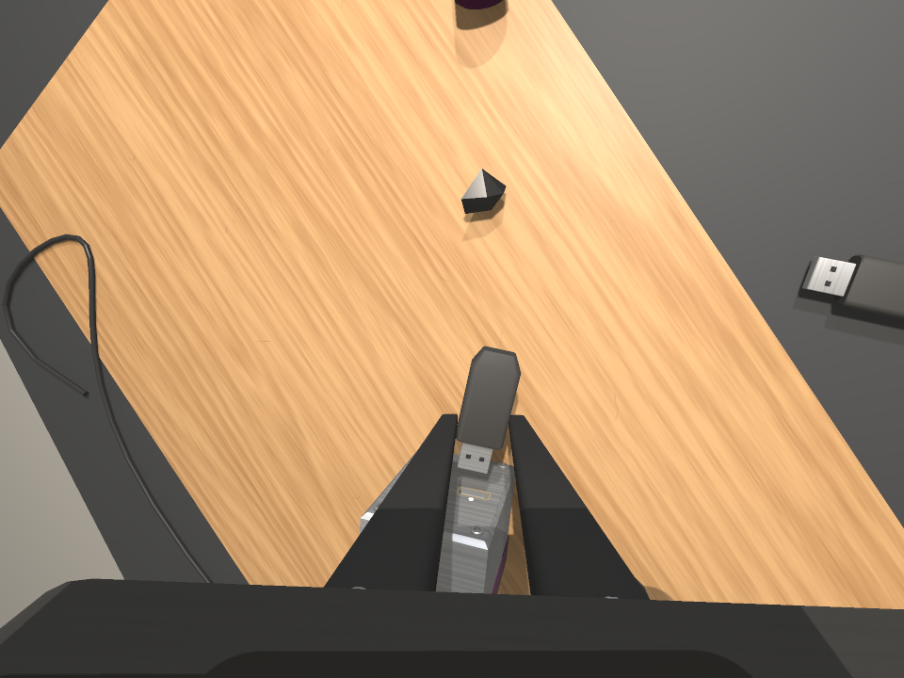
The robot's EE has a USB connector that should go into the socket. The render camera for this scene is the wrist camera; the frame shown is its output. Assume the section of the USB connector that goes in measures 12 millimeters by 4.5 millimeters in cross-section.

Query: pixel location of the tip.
[472, 468]

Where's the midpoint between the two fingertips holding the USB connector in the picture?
[482, 418]

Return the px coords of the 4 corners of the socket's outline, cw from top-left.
[460, 487], [490, 493], [487, 499], [457, 492]

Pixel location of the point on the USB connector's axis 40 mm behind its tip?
[494, 373]

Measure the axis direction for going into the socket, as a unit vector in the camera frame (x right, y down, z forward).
[-0.08, 0.97, 0.21]

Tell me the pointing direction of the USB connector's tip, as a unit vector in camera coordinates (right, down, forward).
[-0.20, 0.95, 0.24]

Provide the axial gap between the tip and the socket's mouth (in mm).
14.4 mm

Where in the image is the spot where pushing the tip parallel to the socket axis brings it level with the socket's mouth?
[469, 501]

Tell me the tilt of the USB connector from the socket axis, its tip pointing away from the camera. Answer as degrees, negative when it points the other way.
1

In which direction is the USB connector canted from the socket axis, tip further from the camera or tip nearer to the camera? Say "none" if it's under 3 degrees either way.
none

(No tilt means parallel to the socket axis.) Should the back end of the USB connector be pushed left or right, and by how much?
Left, 7°

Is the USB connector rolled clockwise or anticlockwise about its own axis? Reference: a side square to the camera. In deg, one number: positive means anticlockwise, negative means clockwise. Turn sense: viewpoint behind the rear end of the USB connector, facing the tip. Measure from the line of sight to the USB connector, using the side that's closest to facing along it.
5

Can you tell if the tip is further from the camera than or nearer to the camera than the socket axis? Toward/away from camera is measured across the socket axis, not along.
nearer
